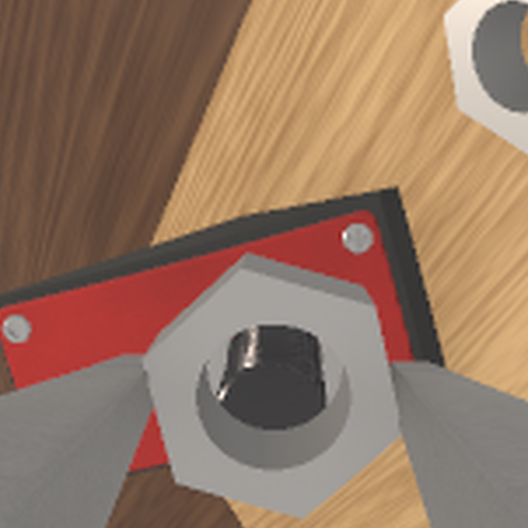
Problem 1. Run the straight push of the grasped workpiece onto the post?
No. Shift the grasped workpiece 12.5 mm further from the camera. Then guide it straight on.

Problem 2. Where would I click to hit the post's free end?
(270, 418)

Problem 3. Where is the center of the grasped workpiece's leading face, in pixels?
(274, 367)

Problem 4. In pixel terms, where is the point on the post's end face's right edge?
(323, 421)

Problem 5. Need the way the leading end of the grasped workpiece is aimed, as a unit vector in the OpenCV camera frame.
[0.08, 0.04, 1.00]

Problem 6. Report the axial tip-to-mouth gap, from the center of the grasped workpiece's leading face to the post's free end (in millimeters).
12.0 mm

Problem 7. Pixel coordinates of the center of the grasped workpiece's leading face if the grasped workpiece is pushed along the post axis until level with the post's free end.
(275, 348)
